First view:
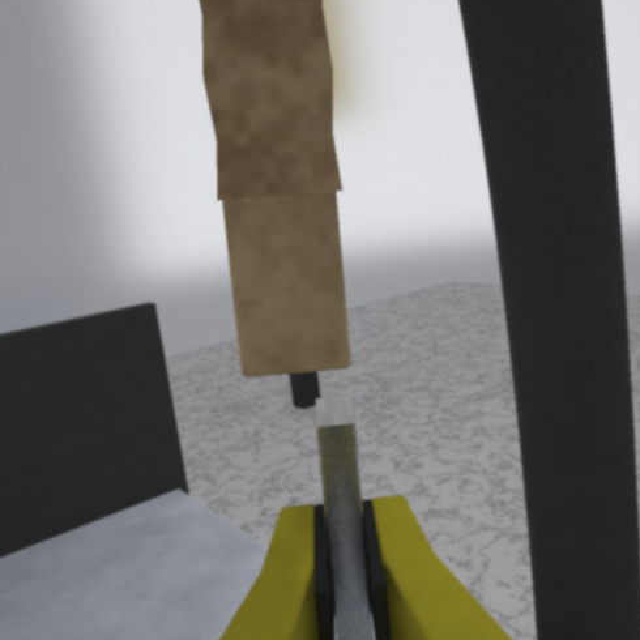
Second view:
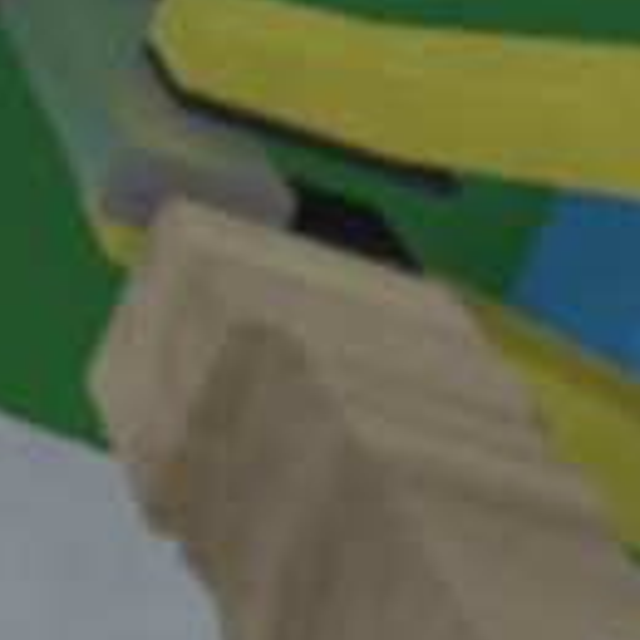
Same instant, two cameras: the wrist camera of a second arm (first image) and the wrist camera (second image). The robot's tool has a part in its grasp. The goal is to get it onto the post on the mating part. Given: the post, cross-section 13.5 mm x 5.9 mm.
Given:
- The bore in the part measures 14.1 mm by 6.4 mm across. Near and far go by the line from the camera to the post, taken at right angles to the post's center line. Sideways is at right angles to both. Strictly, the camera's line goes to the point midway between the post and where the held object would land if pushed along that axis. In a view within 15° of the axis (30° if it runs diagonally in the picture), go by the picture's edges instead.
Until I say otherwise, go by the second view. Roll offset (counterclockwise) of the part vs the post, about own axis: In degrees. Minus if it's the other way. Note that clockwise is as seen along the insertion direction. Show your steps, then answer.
Across its leading end, its midline runs from x=231, y=430 to x=314, y=243
Matched to the post, that would run from x=232, y=430 to x=313, y=242
So it's rolled about 1° clockwise
Answer: -1
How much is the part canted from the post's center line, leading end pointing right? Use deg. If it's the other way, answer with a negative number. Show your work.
Leading end at x=272, y=337
30 mm back along its center line: x=380, y=519
If it were straight, that would be at x=380, y=519
The difference has a component of 0.0 px right
At about 17.19 px/mm, that's 0.0 / 17.19 = 0.0 mm
Its back end leans asin(0.0 / 30) = 0° that way
Answer: 0
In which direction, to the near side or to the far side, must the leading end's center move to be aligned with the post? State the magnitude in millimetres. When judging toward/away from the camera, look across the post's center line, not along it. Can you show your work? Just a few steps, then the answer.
The second view: leading end at x=272, y=337, post at x=197, y=207
The first view: leading end at x=299, y=352, post at x=334, y=410
Let g be the gap along the axis, d the offset away from the second view's camera, and s the offset to the right in the second view
s ≈ -0.1 mm
In the second view it looks 10.4 mm out along the axis: 0.37 g + 0.93 d = 10.4
In the first view it looks 8.8 mm out along the axis: 0.95 g - 0.25 d - 0.21 s = 8.8
Solving: g = 11.0 mm, d = 6.8 mm
Answer: Near side, 6.8 mm
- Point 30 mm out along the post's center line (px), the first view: x=317, y=218
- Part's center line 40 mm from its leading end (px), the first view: x=271, y=66
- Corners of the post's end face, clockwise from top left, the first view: x=315, y=398, x=351, y=395, x=355, y=423, x=316, y=427
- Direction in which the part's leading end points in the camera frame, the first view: [0.08, 0.98, 0.20]
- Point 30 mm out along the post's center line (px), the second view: x=288, y=360
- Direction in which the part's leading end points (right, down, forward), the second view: [-0.37, -0.27, 0.89]
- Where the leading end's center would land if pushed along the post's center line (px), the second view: x=240, y=282
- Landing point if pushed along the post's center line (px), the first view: x=306, y=424
